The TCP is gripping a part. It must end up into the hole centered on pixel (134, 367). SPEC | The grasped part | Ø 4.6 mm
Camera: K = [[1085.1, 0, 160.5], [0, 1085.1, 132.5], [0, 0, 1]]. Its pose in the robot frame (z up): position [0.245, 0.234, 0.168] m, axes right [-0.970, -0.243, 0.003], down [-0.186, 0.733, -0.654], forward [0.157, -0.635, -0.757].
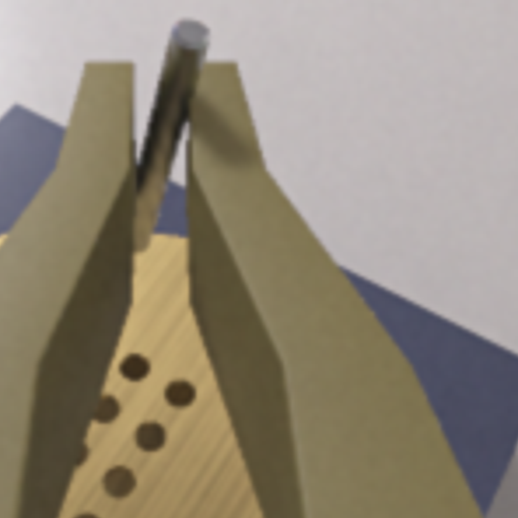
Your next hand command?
Tilt the part's rear end 9° left and 4° farther from the camera, pivoting on its tip. Shift the part 4.0 mm closer to the camera. Then guide it straight in.

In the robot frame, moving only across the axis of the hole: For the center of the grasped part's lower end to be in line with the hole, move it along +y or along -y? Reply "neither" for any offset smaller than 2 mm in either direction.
+y

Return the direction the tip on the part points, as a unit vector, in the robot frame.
[0.17, -0.02, -0.99]

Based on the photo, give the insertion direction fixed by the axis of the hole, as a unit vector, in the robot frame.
[0.00, 0.00, -1.00]

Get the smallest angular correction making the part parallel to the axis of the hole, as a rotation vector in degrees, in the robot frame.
[1, 10, 0]

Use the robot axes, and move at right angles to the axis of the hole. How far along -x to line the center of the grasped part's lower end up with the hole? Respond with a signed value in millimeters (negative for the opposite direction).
+0.7

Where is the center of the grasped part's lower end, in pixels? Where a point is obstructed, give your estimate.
[134, 242]

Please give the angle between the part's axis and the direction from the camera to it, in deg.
32°

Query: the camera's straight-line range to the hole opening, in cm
18.2 cm

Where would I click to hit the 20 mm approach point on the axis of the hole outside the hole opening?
[132, 301]

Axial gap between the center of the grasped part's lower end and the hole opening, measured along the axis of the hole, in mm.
29.7 mm

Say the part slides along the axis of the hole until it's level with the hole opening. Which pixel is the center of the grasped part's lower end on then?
[136, 345]

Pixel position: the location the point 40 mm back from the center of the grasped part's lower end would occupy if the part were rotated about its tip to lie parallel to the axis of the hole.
[128, 45]

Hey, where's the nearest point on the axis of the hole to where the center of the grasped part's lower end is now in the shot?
[131, 265]
